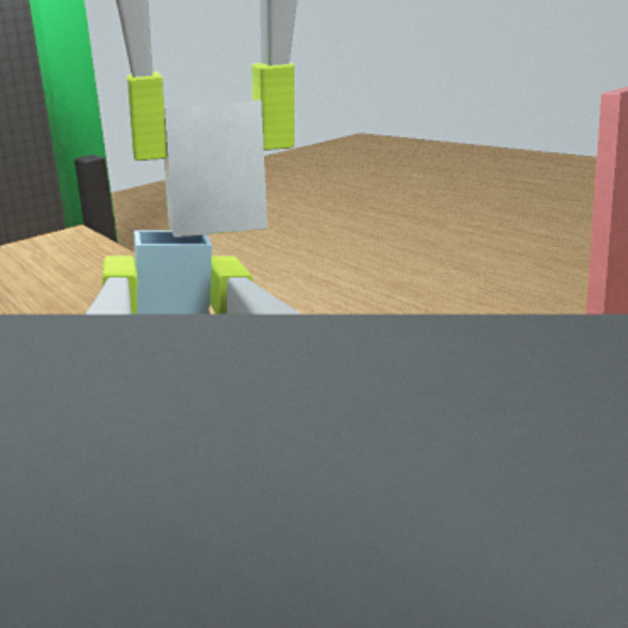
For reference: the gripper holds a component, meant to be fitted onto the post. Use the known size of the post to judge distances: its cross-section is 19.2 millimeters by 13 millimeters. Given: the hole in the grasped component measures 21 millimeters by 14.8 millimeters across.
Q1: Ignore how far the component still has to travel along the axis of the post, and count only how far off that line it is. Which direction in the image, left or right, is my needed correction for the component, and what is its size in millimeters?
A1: Left, 11.3 mm
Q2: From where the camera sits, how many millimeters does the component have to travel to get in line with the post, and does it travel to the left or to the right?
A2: 11.3 mm, to the left
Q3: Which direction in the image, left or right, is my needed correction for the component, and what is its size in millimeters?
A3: Left, 11.3 mm
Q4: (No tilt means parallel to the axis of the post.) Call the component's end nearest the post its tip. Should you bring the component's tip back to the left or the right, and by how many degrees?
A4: The left, 5.8°
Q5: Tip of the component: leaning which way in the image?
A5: Right
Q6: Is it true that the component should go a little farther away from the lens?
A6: No
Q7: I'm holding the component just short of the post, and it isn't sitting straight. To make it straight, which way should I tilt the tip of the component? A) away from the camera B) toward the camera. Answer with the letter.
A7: A
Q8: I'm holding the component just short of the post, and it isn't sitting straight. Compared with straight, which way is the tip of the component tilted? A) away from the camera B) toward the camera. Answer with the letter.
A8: B
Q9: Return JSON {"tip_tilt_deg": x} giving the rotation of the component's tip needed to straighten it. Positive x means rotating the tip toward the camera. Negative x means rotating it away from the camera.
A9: {"tip_tilt_deg": -7.5}
